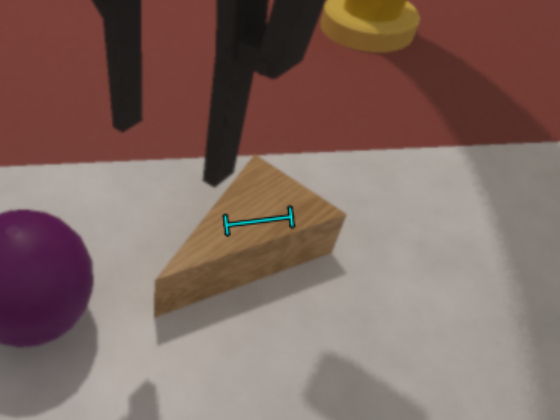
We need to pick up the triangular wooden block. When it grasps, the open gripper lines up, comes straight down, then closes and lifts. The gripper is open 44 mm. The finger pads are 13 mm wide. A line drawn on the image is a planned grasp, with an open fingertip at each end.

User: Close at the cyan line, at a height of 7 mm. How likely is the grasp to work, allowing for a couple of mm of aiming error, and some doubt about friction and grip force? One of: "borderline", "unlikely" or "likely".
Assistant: unlikely
